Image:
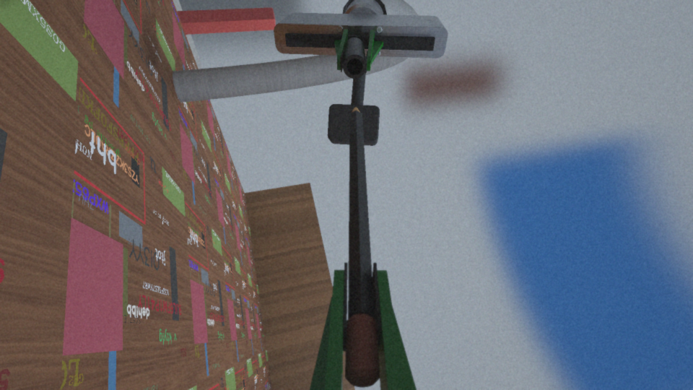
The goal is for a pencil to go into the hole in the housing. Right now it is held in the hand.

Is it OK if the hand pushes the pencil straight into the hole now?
Yes. It's lined up and straight, so push it straight in.
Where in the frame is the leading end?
(355, 106)
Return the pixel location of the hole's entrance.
(354, 66)
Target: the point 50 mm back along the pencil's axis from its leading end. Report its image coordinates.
(356, 155)
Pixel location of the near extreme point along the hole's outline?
(354, 58)
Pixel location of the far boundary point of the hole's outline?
(354, 74)
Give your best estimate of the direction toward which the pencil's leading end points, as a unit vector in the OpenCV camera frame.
[0.01, -0.62, 0.79]
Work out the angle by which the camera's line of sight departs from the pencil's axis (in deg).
23.0°
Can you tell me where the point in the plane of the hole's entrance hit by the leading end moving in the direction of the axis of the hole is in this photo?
(354, 66)
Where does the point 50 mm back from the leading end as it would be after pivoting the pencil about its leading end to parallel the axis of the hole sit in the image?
(356, 155)
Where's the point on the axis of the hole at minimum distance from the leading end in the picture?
(355, 106)
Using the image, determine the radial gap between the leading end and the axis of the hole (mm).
0 mm
